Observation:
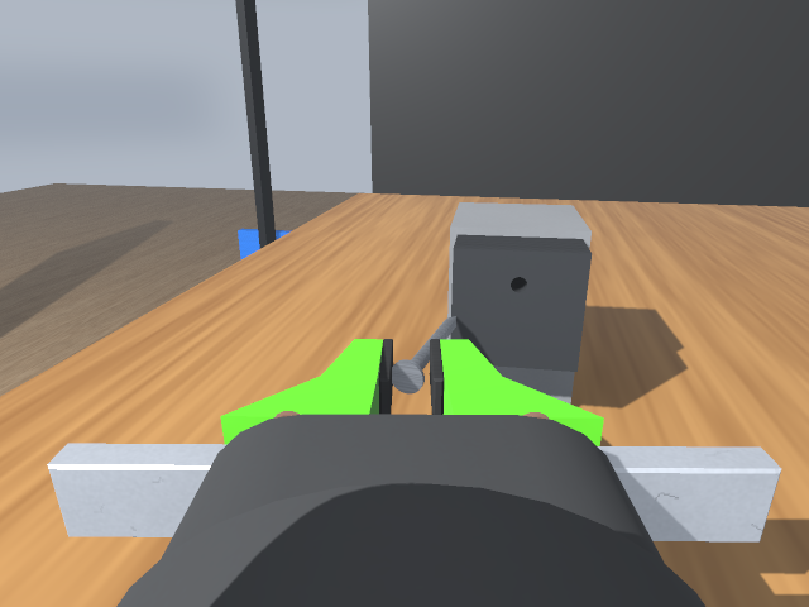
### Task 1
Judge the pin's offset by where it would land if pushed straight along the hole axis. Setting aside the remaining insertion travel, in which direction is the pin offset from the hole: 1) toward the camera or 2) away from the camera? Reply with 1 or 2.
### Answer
2
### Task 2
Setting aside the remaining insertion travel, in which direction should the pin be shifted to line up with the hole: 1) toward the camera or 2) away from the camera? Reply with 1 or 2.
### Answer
1
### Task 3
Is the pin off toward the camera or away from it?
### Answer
away
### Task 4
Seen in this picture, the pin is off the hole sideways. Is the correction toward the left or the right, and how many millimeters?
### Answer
Toward the right, 16.2 mm
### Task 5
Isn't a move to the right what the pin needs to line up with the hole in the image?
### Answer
Yes
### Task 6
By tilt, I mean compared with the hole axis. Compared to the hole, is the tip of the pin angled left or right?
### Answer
Right.
